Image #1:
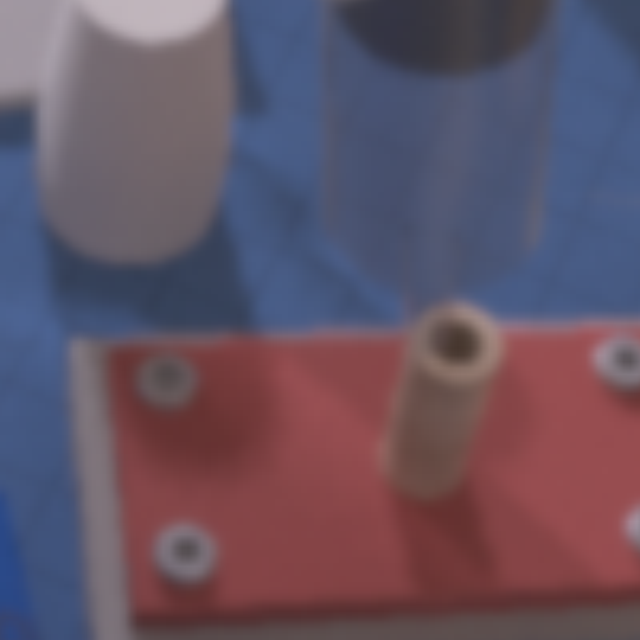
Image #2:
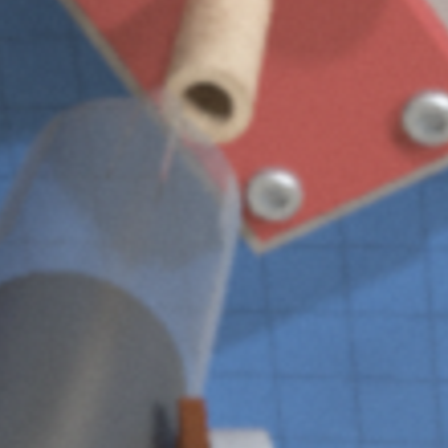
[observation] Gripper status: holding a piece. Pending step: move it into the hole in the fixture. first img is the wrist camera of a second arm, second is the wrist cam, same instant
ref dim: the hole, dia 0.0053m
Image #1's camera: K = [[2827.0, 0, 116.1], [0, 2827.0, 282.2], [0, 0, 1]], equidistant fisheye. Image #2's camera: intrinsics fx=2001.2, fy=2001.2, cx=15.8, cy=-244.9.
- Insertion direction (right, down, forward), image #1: [-0.06, 0.56, 0.83]
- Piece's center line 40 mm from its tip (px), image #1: [440, 38]
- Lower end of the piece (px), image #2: [160, 107]
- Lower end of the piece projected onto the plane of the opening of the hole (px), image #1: [419, 361]
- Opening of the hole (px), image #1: [456, 342]
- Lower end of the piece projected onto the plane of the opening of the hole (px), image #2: [166, 84]
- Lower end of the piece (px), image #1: [426, 337]
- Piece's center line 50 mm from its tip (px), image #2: [54, 419]
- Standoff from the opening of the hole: 4.0 mm
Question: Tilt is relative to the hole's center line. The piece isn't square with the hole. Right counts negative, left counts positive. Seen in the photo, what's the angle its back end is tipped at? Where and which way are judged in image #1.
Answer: 7.4°
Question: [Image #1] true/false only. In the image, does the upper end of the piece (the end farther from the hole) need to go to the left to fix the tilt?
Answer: false
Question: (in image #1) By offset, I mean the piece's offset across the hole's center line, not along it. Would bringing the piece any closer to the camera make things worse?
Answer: Yes
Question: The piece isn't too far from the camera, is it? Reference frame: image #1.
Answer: No, it isn't.
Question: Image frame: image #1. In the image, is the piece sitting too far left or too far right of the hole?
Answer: Left
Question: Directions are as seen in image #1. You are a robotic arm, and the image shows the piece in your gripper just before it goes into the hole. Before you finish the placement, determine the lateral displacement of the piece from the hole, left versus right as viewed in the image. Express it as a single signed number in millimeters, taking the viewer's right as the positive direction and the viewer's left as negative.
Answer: -2.8 mm
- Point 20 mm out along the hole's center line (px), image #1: [493, 216]
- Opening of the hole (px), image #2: [206, 105]
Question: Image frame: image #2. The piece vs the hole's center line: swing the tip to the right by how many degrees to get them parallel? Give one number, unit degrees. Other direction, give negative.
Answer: -1.8
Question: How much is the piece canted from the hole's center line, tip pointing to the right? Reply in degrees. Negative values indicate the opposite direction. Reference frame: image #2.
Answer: +1.8
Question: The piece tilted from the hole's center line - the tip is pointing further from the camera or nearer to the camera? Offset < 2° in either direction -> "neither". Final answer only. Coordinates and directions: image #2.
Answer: Further
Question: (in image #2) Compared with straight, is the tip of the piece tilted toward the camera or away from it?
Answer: The tip is tilted 7.3° away from the camera.
